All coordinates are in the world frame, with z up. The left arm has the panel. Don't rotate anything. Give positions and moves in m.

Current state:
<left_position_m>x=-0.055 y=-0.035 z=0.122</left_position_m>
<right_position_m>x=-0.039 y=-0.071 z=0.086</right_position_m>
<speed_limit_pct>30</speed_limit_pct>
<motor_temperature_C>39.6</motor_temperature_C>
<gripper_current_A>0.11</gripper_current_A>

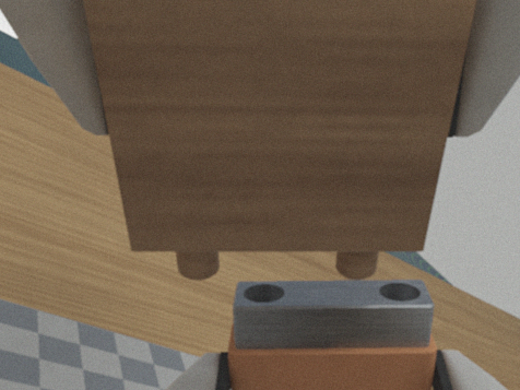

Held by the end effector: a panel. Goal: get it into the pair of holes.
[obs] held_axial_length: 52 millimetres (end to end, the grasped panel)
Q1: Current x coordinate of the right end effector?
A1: -0.039 m
